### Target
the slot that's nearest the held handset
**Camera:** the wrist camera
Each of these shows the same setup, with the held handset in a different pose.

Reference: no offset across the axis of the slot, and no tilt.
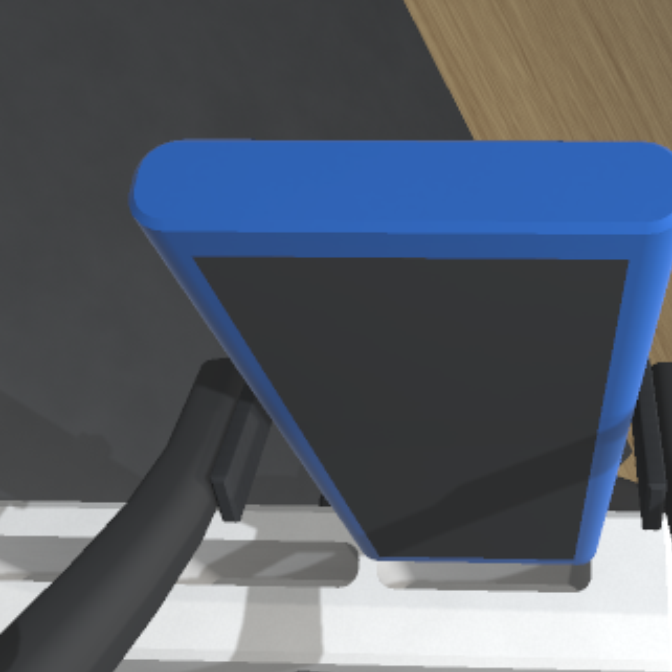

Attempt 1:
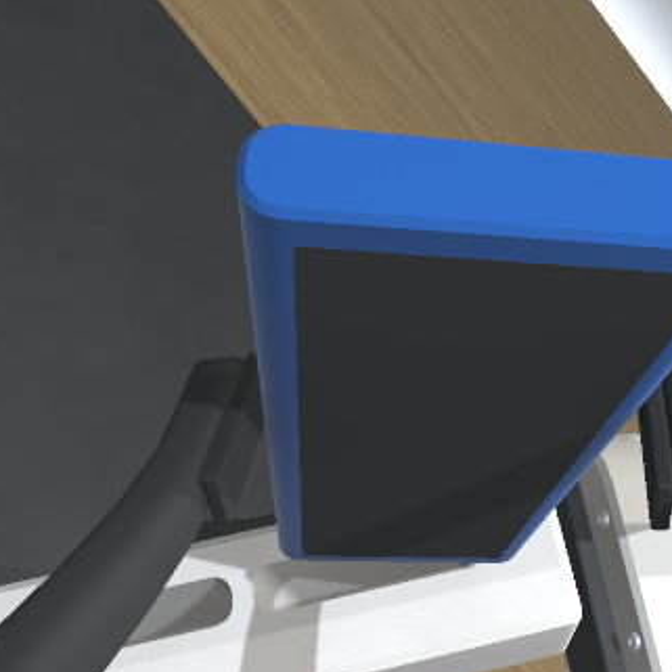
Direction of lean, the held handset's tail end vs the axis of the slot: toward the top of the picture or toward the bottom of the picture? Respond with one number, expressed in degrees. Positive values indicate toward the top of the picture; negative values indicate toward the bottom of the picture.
0.0

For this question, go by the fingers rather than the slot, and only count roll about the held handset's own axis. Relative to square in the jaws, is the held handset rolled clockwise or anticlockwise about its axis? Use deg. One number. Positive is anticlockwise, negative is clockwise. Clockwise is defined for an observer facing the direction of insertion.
+3.1

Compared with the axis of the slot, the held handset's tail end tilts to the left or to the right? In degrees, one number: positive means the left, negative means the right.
-9.9

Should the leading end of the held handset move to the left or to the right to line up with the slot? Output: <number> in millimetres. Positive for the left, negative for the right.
+9.3

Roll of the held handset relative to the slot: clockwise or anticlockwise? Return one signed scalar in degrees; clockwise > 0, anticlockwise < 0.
+11.7

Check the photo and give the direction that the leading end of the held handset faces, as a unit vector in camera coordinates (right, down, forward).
[-0.18, 0.43, 0.89]

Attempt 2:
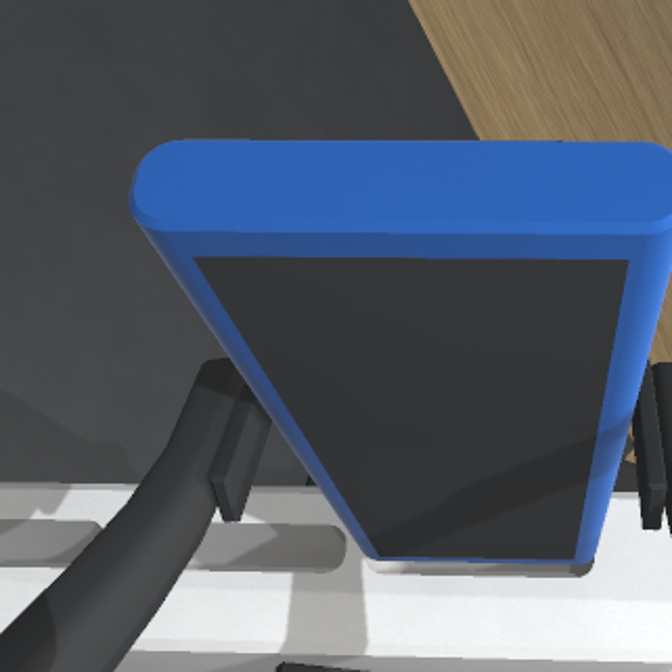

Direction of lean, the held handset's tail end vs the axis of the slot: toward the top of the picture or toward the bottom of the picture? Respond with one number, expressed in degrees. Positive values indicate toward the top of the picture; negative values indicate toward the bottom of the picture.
0.0

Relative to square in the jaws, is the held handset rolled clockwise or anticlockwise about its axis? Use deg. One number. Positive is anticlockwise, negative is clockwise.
0.0

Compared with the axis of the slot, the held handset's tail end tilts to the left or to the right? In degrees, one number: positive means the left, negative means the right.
-0.1

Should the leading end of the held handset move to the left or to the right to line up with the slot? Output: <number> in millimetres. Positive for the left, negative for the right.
+0.3

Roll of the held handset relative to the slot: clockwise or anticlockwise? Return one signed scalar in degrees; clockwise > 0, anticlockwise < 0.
0.0

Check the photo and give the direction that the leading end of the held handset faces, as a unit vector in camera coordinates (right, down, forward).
[0.03, 0.43, 0.90]

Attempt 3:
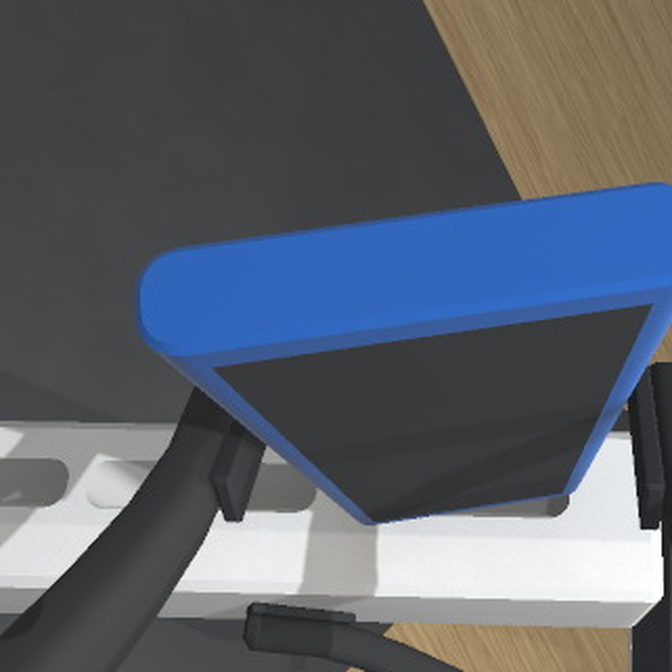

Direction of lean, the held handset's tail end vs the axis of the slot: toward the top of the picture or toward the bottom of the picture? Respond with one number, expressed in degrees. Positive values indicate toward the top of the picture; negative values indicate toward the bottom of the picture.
-5.6

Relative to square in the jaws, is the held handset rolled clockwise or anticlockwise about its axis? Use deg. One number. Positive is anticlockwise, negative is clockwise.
+10.1

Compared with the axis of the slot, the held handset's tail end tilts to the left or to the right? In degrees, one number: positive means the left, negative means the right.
-1.3

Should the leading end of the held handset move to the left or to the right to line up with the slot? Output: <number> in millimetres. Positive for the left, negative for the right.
+3.0

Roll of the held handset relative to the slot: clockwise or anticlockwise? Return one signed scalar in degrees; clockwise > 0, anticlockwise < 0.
-10.2

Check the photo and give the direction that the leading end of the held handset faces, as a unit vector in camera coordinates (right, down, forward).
[-0.01, 0.30, 0.96]
